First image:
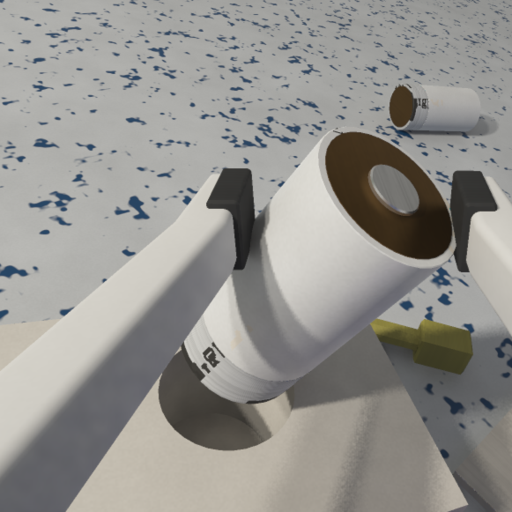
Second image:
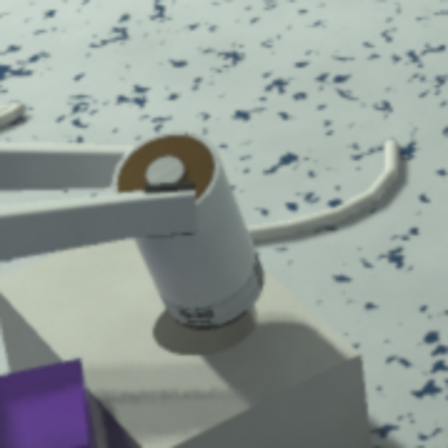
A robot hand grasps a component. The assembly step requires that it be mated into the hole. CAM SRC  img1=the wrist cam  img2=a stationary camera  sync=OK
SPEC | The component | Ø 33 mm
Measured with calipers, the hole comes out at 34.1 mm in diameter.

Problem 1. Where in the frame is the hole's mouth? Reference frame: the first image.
(228, 388)

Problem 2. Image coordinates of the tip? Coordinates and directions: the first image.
(242, 338)

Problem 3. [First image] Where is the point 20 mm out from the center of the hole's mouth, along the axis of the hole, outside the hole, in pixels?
(241, 334)

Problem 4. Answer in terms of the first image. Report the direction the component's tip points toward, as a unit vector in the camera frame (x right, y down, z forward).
[-0.57, 0.59, 0.57]

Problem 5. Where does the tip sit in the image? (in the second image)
(214, 286)

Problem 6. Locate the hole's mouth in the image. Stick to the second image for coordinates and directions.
(205, 323)

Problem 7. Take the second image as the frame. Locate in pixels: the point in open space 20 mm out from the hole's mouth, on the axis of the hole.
(197, 272)

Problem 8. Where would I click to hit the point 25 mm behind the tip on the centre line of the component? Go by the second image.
(195, 242)

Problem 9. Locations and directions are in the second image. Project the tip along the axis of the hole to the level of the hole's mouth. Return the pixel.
(219, 321)

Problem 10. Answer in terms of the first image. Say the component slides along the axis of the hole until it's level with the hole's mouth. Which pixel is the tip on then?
(233, 374)

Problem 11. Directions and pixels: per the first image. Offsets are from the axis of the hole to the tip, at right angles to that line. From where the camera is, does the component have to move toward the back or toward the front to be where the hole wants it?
front

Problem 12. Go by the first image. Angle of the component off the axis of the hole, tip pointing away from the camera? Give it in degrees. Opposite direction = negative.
8

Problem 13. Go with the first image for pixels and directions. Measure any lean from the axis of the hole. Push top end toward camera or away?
away

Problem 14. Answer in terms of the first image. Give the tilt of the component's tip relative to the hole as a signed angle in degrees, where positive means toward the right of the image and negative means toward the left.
-20°

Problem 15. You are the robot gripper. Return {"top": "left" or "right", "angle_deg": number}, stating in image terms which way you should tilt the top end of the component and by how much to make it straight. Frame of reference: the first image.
{"top": "left", "angle_deg": 20}
